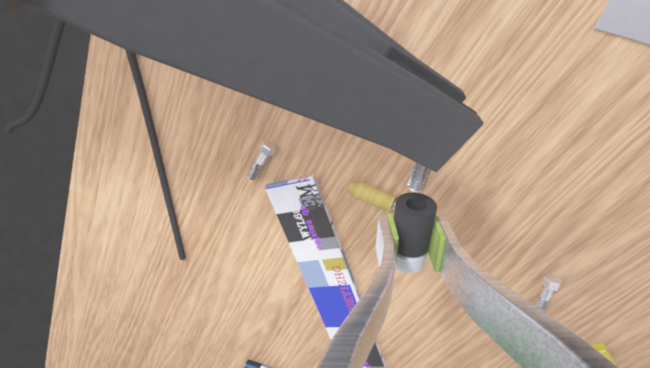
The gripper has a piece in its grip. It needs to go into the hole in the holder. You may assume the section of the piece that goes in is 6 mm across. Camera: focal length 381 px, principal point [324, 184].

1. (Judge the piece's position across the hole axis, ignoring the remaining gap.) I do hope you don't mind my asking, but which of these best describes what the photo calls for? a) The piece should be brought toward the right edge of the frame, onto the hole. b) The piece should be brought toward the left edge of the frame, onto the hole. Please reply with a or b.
a
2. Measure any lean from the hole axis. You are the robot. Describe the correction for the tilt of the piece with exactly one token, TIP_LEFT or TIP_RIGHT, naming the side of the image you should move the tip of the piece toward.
TIP_RIGHT
